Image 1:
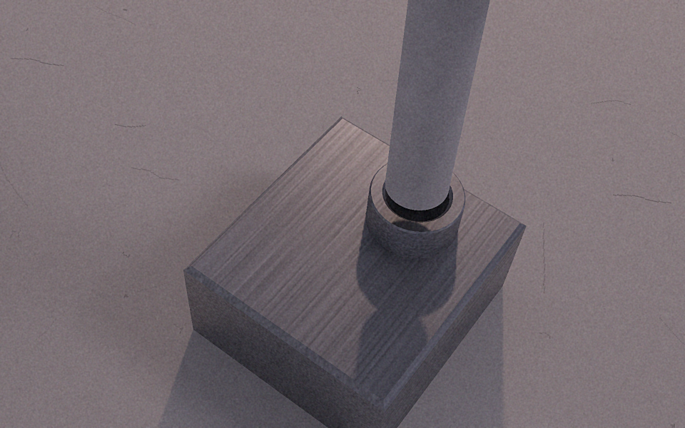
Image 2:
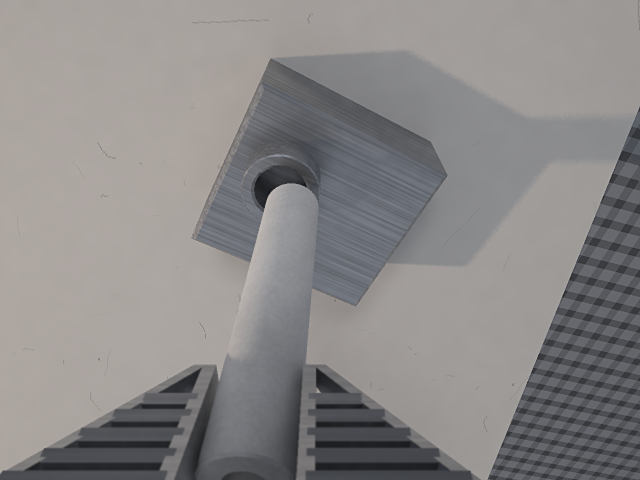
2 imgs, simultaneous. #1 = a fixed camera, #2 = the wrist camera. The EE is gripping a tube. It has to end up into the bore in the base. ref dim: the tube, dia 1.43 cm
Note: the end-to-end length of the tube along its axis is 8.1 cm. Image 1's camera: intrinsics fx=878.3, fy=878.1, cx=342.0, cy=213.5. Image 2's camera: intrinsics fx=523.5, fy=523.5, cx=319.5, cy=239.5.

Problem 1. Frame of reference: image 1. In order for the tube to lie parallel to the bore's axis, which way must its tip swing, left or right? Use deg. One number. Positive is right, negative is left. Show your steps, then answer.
Tip at [416, 185]
50 mm back along its center line: [447, 5]
If it were straight, that would be at [452, 12]
The difference has a component of 6.2 px left
At about 5.64 px/mm, that's 6.2 / 5.64 = 1.1 mm
Its back end leans asin(1.1 / 50) = 1° that way, so its tip points right
Final answer: -1
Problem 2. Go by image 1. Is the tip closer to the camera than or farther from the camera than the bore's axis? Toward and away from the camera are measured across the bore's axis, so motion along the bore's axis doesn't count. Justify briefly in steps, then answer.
Image 1: tip at [416, 185], bore at [417, 193]
Image 2: tip at [292, 207], bore at [280, 192]
Let g be the gap along the axis, d the offset away from image 1's camera, and s the offset to the right in image 1
s ≈ -0.5 mm
In image 1 it looks 1.7 mm out along the axis: 0.62 g + 0.79 d = 1.7
In image 2 it looks 3.8 mm across the axis (right is positive): -0.99 d - 0.12 s = 3.8
Solving: g = 7.6 mm, d = -3.8 mm
Final answer: closer
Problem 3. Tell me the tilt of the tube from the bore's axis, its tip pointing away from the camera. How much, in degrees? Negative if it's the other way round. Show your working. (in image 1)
If it were straight, the tube would be seen about 39° from end-on
It's seen about 41° from end-on
Its back end leans 41 - 39 = 2° farther from the camera, so its tip points closer to the camera
Final answer: -2
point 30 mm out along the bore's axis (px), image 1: [436, 104]
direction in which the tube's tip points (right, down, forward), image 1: [-0.04, 0.62, 0.79]
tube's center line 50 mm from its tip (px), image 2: [270, 334]
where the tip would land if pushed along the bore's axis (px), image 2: [293, 194]
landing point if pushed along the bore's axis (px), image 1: [412, 205]
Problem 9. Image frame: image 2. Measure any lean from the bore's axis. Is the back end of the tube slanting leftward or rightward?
It slants leftward.
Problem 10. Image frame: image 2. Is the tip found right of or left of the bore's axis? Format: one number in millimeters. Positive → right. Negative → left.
3.7
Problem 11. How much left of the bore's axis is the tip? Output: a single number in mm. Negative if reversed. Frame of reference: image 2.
-3.7
